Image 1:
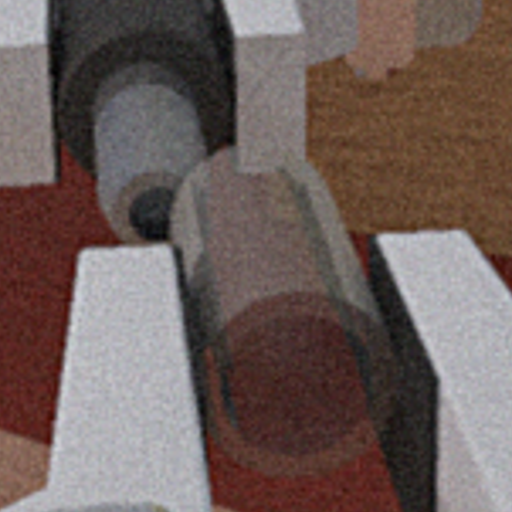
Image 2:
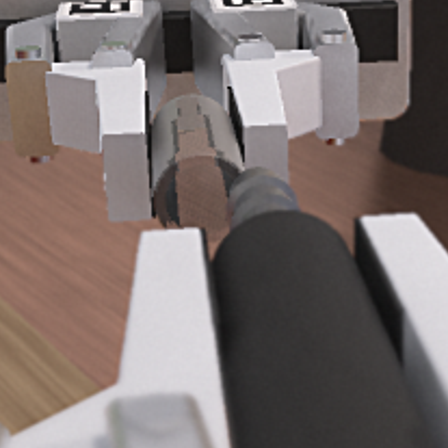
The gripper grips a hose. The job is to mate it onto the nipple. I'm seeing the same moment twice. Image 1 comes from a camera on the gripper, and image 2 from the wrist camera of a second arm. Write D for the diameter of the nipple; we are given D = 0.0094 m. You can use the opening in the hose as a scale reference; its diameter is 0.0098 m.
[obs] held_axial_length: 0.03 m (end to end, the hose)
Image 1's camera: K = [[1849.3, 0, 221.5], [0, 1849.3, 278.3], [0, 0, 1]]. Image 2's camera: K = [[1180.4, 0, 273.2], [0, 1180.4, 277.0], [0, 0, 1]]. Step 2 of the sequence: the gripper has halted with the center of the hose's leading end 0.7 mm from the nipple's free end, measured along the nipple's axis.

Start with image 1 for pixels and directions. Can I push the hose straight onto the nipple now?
No. Shift the hose 7.1 mm to the left and 1.9 mm toward the viewer. Then slide it straight on.

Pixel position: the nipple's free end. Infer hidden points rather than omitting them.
[158, 215]

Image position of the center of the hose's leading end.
[252, 221]

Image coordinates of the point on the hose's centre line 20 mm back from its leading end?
[280, 322]

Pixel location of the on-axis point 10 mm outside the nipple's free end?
[165, 261]

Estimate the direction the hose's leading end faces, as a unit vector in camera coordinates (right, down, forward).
[-0.08, -0.37, 0.93]

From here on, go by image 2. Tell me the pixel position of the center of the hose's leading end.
[202, 200]

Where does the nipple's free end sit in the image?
[257, 193]

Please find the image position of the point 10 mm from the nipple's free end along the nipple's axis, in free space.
[250, 169]

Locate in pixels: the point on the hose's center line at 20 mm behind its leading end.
[195, 154]

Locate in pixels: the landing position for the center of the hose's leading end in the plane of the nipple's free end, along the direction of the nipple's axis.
[202, 201]

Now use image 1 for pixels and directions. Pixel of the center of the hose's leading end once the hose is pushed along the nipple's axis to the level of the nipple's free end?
[252, 218]

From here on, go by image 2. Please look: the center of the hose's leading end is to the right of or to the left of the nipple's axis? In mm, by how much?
Left, 7.3 mm

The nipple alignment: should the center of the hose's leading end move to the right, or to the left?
Right
